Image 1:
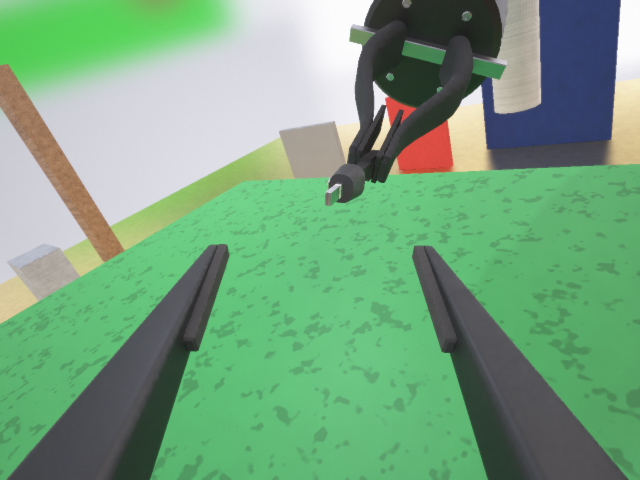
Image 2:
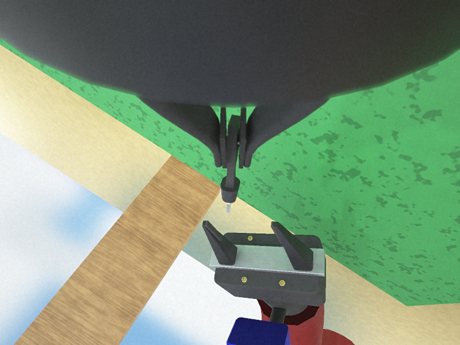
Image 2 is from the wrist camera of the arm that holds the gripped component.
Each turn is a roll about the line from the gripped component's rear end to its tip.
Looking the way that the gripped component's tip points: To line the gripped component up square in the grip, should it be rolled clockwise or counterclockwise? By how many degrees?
11.0 degrees counterclockwise

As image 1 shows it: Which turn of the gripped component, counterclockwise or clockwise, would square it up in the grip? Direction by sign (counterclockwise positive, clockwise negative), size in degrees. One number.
-11.0

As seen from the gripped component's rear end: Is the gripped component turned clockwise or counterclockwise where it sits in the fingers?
clockwise
